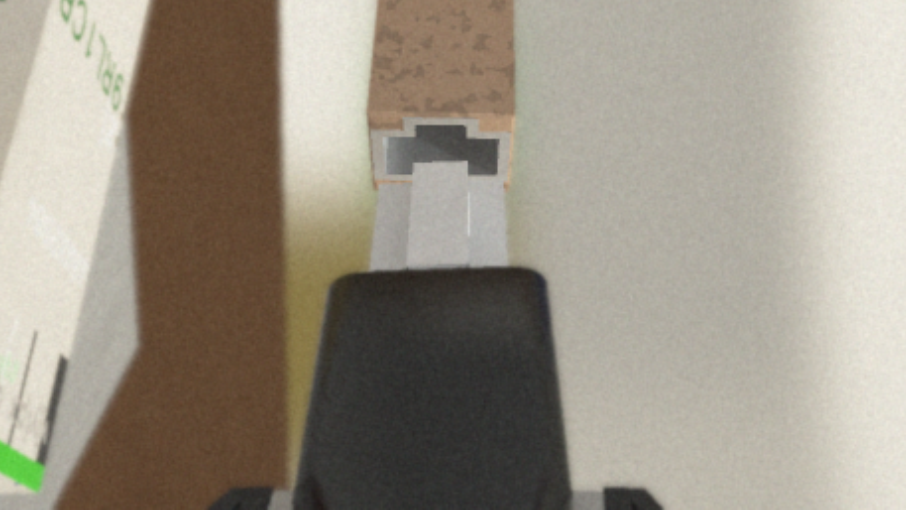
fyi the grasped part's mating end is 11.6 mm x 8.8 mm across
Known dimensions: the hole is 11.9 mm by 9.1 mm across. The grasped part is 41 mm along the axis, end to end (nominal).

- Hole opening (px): x=441, y=156
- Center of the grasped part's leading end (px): x=442, y=209
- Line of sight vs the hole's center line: 56°
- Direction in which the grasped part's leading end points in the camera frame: [-0.04, -0.41, 0.91]
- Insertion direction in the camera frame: [-0.01, -0.73, 0.69]
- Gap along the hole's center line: 9 mm
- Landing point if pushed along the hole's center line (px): x=445, y=129
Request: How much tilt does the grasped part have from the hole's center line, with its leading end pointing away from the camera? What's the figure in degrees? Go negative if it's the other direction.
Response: 23
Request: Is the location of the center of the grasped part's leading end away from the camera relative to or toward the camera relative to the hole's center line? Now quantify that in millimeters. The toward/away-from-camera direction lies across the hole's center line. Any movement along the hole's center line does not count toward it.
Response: Toward, 5 mm
